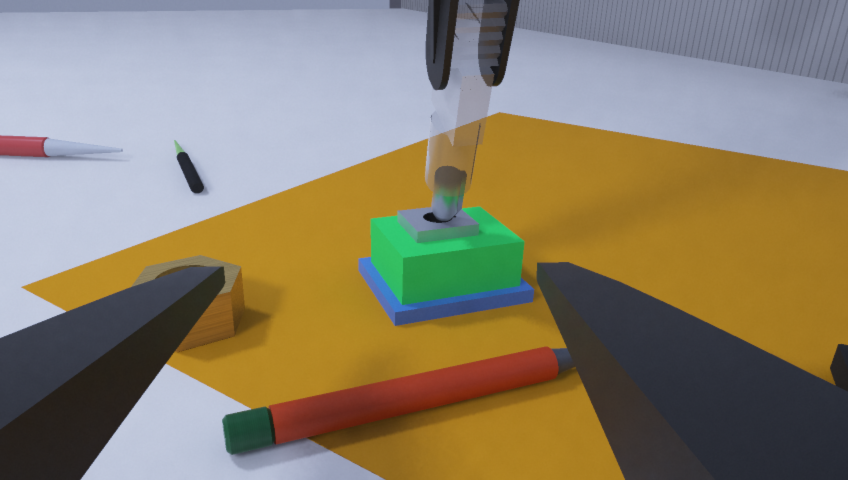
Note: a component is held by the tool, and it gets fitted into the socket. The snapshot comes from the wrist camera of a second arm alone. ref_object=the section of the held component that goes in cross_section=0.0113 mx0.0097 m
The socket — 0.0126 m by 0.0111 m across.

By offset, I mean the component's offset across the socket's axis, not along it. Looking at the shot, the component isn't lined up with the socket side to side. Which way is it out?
Right
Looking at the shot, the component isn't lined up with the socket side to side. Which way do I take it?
Left
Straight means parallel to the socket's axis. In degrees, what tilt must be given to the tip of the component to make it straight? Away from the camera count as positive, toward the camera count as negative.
-20°
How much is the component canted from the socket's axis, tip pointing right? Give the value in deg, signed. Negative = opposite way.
-3
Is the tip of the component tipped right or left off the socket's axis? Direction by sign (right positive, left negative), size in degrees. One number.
-3
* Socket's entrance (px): (437, 217)
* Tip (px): (443, 215)
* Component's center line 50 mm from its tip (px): (458, 98)
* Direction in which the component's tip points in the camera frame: [-0.08, 0.71, 0.70]
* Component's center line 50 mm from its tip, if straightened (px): (449, 78)
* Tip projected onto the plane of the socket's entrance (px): (443, 218)
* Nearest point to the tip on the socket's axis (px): (437, 214)
